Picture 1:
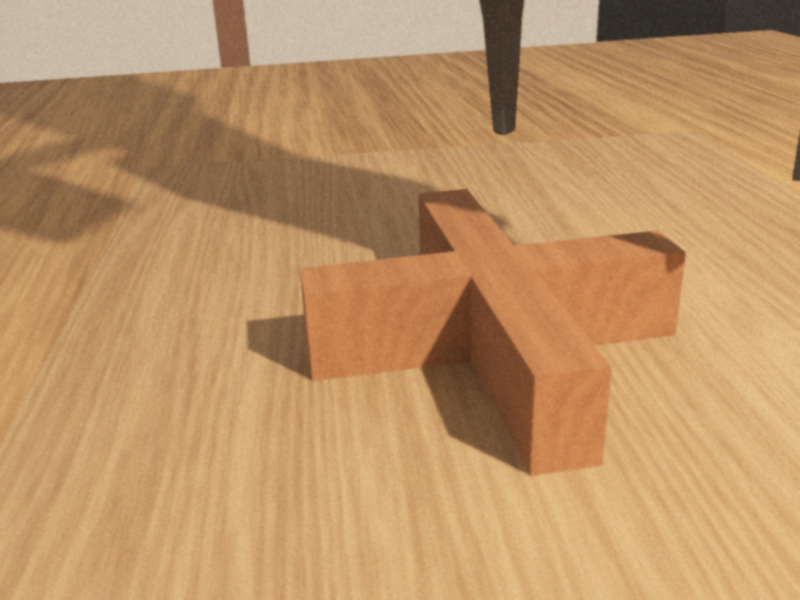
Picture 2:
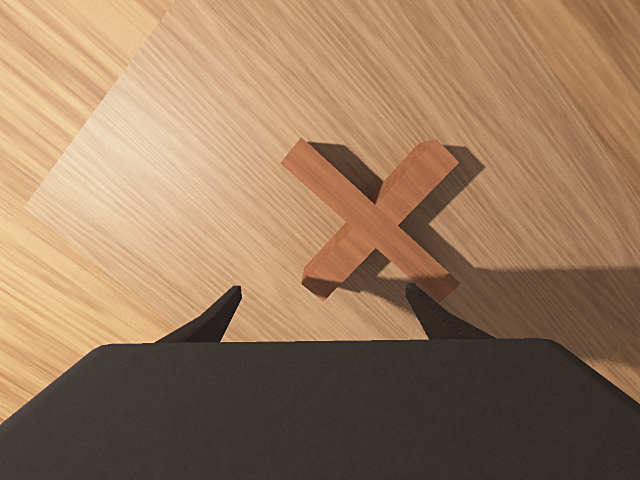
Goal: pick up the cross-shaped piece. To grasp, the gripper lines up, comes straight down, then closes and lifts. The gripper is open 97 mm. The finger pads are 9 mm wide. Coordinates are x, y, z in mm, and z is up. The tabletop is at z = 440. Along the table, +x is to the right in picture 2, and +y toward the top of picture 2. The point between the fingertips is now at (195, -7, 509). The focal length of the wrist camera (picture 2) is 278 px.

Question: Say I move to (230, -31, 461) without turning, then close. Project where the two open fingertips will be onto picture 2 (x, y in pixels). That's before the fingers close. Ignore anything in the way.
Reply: (304, 292) and (429, 290)

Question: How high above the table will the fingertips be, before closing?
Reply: 21 mm

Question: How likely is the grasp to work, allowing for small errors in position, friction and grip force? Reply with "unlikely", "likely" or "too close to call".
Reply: unlikely

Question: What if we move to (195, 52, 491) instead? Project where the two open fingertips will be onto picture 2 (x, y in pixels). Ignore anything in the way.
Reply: (242, 187) and (404, 184)

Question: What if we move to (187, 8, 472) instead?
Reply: (242, 250) and (380, 247)

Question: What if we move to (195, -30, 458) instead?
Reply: (261, 290) and (384, 288)
